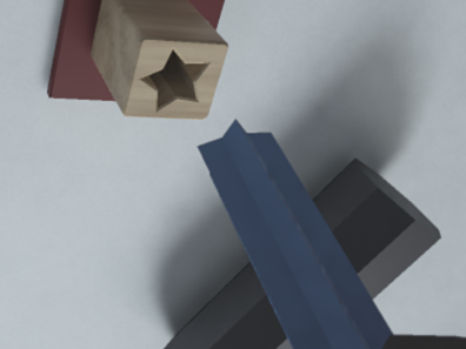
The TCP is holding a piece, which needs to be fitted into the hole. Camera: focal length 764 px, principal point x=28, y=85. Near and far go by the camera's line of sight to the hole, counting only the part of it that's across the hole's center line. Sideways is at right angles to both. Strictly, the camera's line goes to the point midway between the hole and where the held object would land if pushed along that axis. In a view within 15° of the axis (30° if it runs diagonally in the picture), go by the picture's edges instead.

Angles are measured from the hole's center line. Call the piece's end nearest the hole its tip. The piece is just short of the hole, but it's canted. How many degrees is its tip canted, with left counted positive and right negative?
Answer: -6°

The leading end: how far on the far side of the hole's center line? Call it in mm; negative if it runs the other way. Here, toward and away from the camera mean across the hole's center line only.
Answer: -2.7

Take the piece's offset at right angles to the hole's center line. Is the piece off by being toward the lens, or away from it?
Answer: Toward the lens, 2.7 mm.

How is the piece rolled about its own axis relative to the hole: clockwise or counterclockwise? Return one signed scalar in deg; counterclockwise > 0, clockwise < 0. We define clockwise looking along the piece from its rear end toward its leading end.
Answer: -1

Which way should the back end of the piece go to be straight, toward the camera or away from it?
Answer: Toward the camera, by 6°.

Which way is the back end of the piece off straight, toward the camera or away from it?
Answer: Away from the camera, by 6°.
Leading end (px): x=231, y=145
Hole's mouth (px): x=175, y=80
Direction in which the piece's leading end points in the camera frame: [-0.15, -0.60, 0.78]
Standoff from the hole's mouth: 22.8 mm
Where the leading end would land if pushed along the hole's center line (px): x=173, y=65
